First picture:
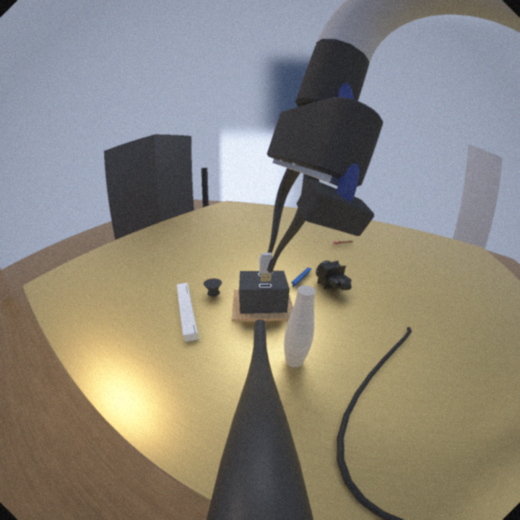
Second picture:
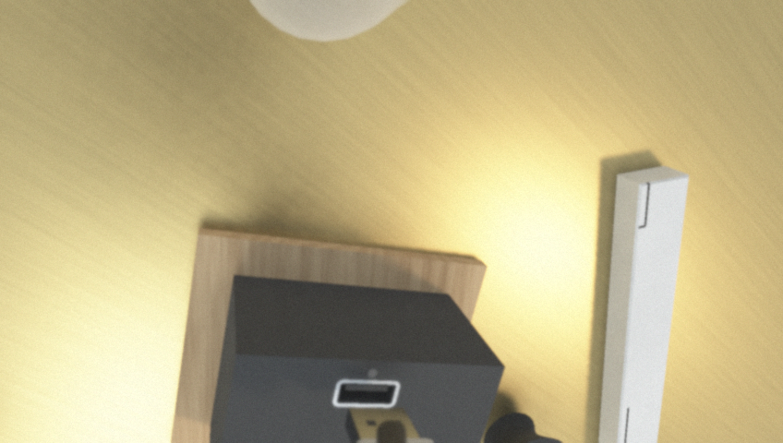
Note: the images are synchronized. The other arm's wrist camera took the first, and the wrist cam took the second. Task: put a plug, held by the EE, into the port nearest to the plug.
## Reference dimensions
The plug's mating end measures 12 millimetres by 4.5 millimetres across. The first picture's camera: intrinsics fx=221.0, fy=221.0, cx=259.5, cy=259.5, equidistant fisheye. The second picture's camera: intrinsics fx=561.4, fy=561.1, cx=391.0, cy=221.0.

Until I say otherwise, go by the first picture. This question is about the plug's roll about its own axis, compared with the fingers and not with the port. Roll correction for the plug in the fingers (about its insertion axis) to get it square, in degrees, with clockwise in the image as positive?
-12.0°

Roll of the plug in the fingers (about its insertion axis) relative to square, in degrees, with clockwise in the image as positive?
12.0°

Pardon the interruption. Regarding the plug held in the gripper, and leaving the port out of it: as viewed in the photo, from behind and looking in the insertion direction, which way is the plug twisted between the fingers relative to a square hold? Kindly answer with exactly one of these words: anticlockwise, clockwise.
clockwise

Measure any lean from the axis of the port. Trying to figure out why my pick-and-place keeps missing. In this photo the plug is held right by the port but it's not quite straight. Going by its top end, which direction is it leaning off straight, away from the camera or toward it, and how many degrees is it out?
Toward the camera, 4.8°
